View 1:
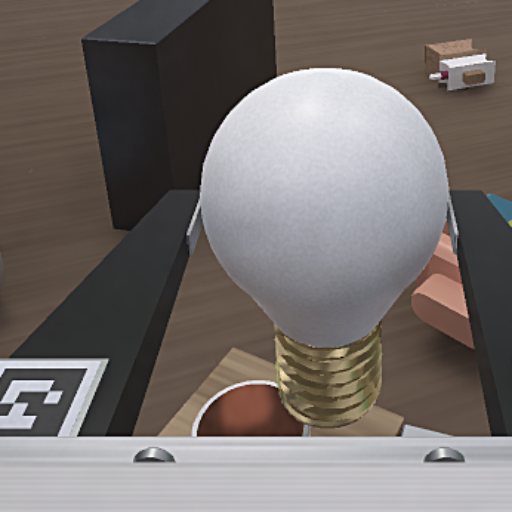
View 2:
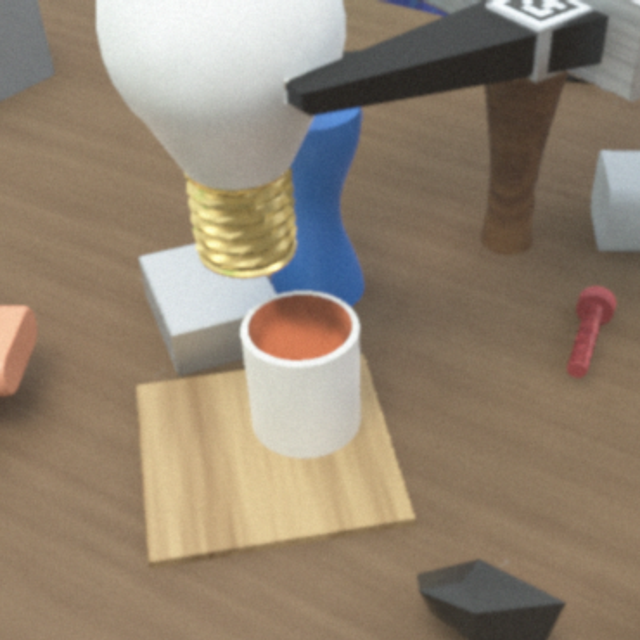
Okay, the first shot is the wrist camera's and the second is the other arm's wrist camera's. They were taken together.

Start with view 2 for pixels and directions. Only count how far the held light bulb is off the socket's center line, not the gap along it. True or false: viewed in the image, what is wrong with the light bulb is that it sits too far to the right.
False
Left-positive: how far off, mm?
11.5 mm
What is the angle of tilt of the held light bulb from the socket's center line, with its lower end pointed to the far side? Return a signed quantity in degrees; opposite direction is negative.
0
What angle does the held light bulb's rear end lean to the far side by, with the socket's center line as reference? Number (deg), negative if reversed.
0
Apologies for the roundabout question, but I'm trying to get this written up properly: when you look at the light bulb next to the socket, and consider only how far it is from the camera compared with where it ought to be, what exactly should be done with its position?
Move it closer to the camera
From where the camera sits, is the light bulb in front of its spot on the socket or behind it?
behind
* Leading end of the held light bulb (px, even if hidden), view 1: [329, 386]
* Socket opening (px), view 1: [250, 427]
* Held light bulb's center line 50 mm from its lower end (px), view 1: [325, 218]
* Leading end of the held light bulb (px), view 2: [247, 251]
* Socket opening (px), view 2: [300, 326]
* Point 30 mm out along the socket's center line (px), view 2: [292, 225]
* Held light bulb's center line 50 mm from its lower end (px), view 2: [226, 61]
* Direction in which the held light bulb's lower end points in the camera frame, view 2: [0.01, 0.70, 0.71]
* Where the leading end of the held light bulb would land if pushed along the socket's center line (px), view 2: [251, 290]
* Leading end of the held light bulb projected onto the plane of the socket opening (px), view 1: [330, 422]
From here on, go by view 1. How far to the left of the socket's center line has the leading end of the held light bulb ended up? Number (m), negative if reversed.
-0.0201
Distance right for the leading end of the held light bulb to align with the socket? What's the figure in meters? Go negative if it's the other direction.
-0.0201
